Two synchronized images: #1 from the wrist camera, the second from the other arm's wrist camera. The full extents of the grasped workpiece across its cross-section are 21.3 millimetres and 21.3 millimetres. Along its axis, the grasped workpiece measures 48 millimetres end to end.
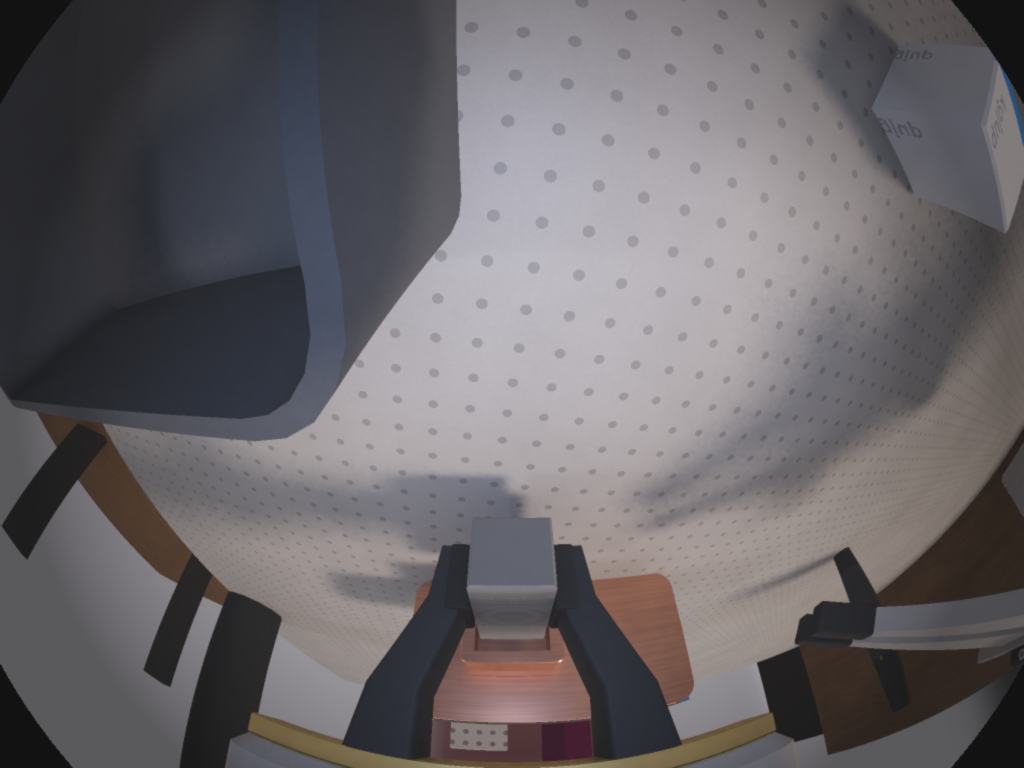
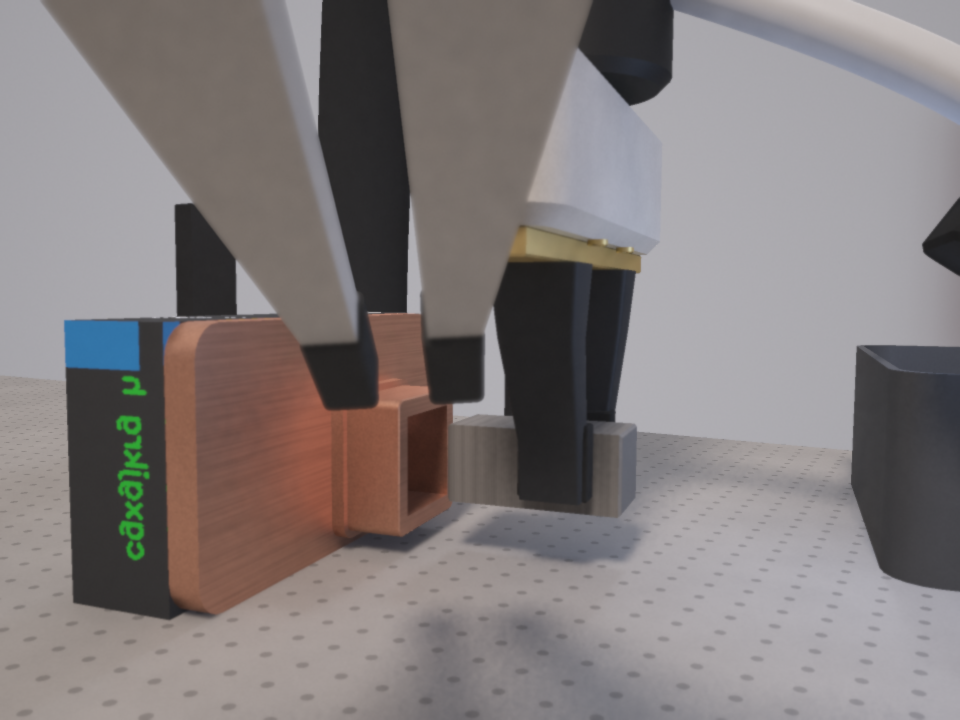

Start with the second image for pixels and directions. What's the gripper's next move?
It's lined up and straight, so push it straight in.
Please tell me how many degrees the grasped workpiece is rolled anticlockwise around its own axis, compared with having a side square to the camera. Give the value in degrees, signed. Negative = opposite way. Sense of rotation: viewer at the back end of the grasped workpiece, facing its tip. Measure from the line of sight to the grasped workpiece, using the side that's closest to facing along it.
12
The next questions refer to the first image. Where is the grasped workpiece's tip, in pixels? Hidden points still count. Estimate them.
[512, 612]
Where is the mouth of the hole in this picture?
[512, 618]
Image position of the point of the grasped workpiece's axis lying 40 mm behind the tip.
[511, 564]
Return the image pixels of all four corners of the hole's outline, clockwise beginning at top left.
[477, 586], [546, 586], [550, 650], [474, 650]
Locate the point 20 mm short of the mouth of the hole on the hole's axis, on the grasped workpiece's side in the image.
[512, 600]
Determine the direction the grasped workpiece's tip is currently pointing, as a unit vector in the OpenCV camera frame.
[0.00, 0.82, 0.57]
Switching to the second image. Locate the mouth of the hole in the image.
[428, 457]
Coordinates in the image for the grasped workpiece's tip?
[461, 455]
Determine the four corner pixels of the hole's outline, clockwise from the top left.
[407, 417], [447, 404], [446, 494], [407, 516]
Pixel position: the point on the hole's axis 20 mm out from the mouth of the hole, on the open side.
[493, 463]
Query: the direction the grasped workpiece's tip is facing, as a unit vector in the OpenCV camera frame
[-0.93, -0.03, 0.36]
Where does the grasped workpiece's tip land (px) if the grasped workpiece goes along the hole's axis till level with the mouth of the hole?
[428, 453]
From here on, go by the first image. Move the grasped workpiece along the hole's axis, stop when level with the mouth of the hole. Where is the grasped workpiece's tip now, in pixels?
[512, 621]
